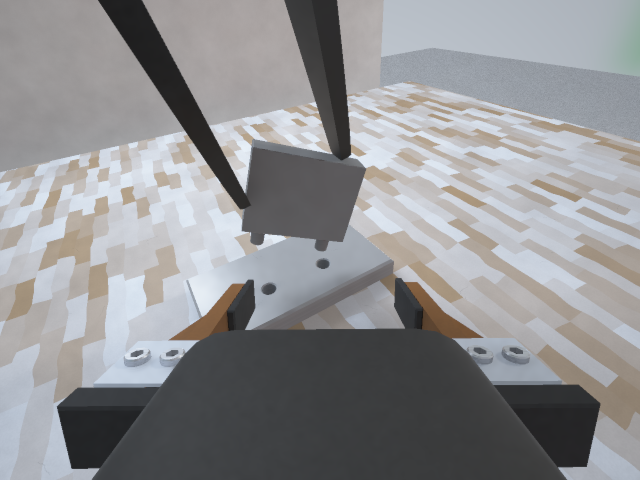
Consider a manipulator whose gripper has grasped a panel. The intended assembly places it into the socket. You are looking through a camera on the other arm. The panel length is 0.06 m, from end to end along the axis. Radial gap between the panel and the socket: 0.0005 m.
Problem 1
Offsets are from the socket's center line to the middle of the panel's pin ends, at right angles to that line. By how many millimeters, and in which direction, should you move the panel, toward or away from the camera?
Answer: 4.2 mm toward the camera

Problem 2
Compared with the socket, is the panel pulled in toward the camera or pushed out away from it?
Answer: Pushed out

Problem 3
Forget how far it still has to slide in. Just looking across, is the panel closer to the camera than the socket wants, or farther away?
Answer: farther away

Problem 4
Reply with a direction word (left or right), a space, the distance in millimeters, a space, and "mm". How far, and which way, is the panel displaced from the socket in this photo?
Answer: left 1.7 mm

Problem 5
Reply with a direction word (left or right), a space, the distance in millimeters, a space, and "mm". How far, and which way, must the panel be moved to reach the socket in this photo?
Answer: right 1.7 mm

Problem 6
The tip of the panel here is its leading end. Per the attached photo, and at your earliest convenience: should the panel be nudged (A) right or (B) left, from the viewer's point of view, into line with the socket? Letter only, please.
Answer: A

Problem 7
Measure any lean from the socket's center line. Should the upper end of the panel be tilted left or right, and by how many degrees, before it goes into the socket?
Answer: Left, 19 degrees

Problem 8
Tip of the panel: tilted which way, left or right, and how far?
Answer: 19° to the left

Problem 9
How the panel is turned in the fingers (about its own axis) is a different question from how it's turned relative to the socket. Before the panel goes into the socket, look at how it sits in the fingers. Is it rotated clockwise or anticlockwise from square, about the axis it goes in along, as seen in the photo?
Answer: It's rotated clockwise from square.

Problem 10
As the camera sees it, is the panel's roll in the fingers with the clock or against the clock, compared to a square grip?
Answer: with the clock

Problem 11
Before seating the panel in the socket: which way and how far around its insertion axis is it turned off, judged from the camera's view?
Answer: clockwise 20°

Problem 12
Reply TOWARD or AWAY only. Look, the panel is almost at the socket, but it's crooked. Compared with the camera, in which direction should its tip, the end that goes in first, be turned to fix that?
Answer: AWAY

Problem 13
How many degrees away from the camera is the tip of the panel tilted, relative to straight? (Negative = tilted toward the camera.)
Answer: -6°
